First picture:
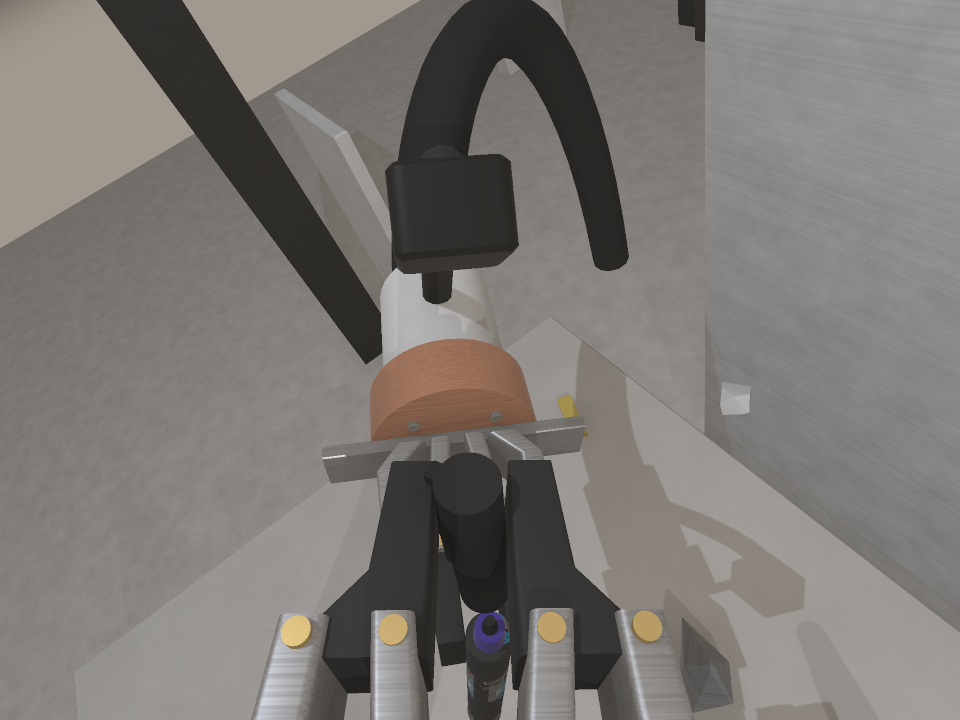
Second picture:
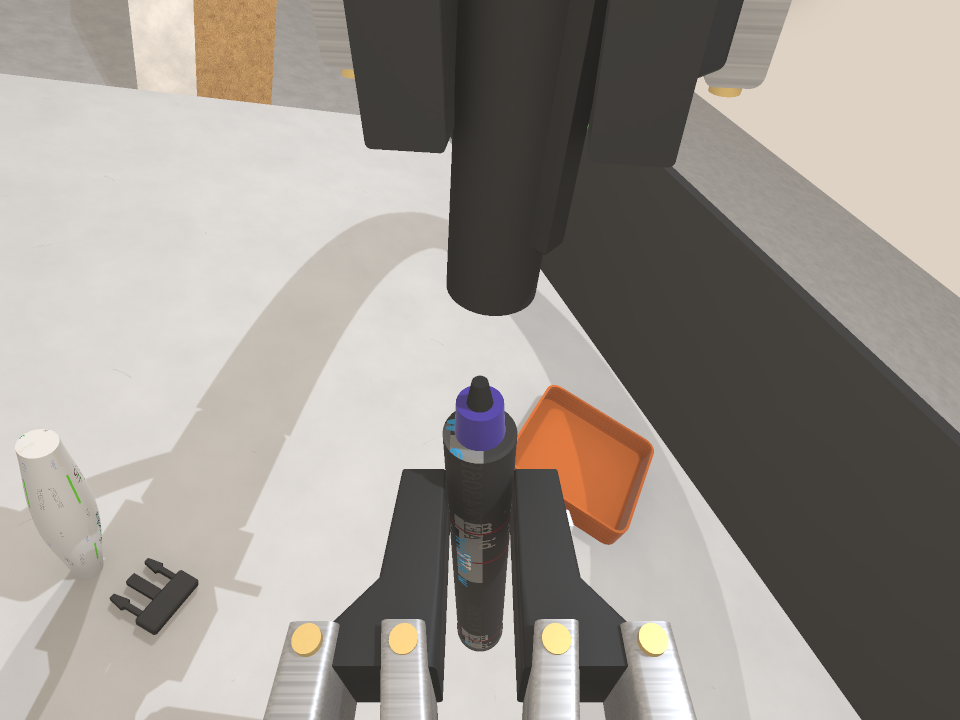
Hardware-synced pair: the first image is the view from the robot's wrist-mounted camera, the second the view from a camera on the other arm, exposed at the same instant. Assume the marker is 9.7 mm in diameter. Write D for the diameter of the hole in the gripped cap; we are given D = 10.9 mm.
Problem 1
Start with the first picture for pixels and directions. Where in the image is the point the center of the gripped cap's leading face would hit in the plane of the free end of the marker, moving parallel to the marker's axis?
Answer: (483, 615)
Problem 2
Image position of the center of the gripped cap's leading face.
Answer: (484, 587)
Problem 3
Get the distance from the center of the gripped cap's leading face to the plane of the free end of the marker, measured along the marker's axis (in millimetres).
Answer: 21.5
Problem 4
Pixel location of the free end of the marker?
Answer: (490, 620)
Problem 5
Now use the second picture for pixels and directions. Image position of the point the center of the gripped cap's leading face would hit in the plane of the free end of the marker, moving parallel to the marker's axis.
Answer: (489, 388)
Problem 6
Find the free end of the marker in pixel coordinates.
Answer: (480, 381)
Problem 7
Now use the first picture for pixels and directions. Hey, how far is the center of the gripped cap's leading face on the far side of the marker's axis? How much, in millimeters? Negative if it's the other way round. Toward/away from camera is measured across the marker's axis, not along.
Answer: 1.1
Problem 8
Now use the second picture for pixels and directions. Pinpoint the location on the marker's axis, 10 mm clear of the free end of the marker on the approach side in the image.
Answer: (480, 339)
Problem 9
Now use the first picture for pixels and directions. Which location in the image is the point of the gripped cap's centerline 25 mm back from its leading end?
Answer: (477, 545)
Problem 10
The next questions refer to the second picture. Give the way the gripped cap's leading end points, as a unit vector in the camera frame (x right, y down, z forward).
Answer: [-0.08, 0.70, 0.71]
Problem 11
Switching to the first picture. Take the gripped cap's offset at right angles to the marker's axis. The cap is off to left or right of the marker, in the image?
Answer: Left
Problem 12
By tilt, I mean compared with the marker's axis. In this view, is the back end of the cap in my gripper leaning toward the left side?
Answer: Yes
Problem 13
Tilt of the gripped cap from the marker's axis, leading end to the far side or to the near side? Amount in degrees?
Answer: 1° to the far side
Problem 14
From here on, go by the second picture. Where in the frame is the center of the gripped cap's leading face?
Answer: (491, 287)
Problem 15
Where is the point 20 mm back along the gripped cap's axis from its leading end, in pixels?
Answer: (506, 154)
